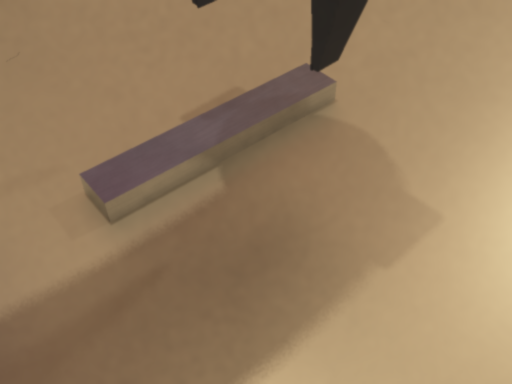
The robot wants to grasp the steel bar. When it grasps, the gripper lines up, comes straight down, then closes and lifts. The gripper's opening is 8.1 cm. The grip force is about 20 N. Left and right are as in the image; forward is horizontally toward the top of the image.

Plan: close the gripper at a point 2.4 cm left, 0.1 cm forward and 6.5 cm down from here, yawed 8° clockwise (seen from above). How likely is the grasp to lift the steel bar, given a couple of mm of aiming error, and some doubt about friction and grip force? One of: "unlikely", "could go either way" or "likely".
likely
